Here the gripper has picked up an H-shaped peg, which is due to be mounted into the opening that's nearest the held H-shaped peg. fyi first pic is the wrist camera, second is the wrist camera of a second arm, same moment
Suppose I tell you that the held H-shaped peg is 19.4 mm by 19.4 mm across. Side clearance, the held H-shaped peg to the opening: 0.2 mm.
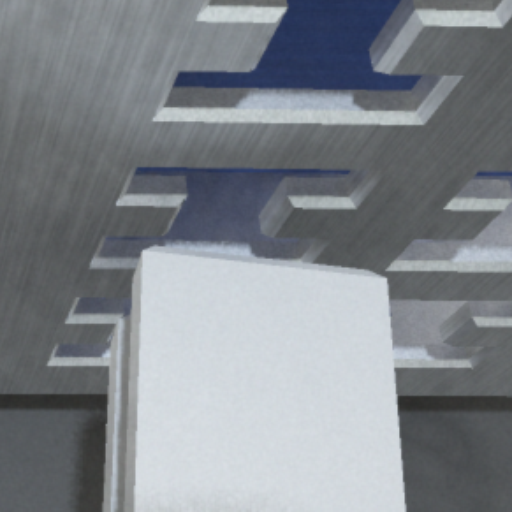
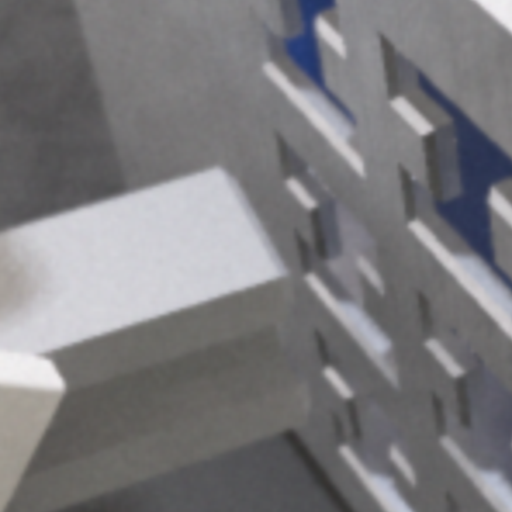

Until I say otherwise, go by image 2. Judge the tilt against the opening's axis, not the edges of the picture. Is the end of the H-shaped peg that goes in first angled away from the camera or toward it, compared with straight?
toward

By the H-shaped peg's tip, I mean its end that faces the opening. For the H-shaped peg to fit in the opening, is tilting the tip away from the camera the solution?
Yes

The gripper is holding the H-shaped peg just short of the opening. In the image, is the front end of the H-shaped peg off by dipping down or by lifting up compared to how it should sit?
down

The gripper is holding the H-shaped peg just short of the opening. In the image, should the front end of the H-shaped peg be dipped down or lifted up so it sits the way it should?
up

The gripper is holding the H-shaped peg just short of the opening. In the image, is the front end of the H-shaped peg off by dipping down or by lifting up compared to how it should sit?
down
